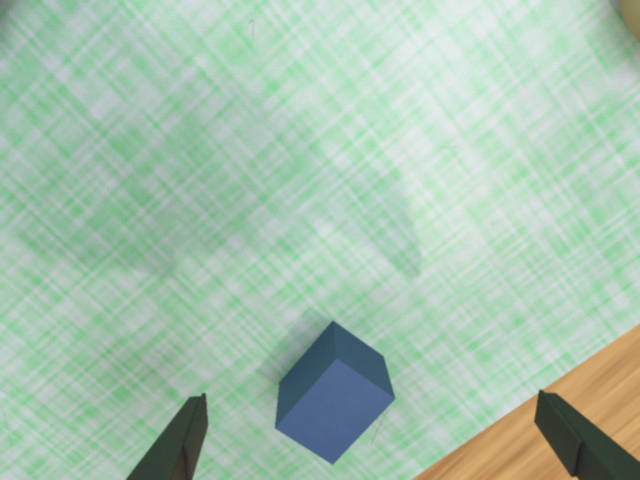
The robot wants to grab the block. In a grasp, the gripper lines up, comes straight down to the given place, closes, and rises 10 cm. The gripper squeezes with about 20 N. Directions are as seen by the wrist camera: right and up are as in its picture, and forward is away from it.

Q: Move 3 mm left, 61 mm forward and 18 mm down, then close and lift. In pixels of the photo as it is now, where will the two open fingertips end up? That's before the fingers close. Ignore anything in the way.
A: [237, 400] and [457, 398]

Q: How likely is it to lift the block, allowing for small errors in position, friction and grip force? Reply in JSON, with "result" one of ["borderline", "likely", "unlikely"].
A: {"result": "likely"}
